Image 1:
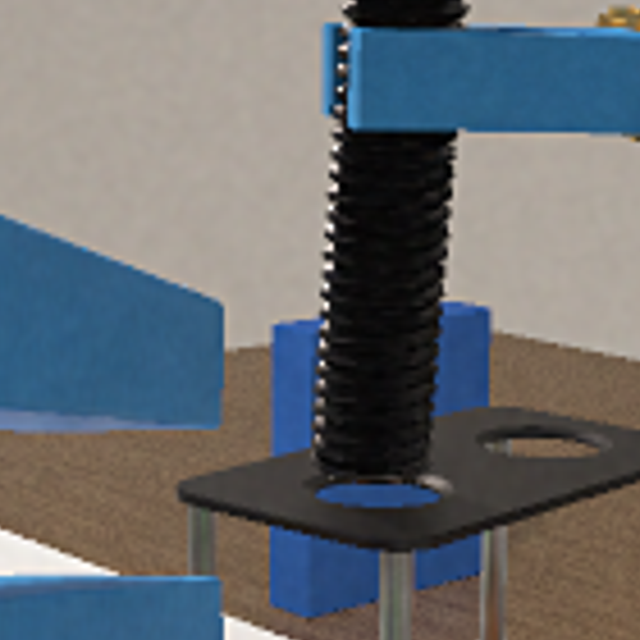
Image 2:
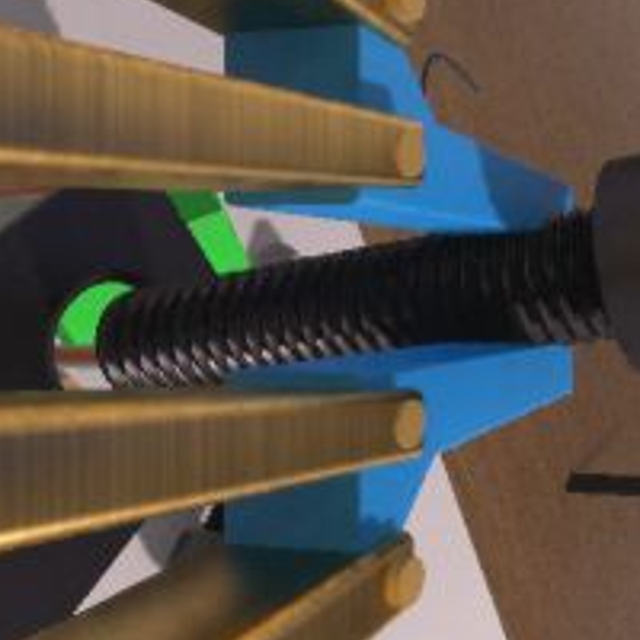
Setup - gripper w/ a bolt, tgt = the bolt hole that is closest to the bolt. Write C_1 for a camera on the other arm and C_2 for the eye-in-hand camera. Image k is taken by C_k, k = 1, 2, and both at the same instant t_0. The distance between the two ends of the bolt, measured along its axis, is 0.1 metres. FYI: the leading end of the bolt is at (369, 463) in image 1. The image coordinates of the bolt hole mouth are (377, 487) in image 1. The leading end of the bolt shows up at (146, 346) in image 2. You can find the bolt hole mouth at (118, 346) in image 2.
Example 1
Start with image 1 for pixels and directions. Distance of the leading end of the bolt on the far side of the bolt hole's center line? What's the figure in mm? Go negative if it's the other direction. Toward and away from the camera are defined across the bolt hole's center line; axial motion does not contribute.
-0.2
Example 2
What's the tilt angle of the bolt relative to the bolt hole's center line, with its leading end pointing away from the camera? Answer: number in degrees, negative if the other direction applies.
8
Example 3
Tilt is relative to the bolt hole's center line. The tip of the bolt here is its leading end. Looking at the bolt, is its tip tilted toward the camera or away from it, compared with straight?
away
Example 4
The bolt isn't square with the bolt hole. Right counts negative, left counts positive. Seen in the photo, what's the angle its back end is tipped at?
-3°
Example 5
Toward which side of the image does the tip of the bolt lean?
Left
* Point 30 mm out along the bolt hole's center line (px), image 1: (382, 304)
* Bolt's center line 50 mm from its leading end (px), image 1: (392, 162)
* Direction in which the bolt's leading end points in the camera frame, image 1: [-0.10, 0.92, 0.38]
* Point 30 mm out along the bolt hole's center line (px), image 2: (281, 349)
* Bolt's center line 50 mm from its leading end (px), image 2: (419, 302)
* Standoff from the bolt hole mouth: 3.9 mm
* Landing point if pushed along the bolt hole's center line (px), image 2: (126, 346)
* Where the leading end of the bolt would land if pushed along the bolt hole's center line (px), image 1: (369, 487)
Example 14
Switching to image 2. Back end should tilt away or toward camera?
away
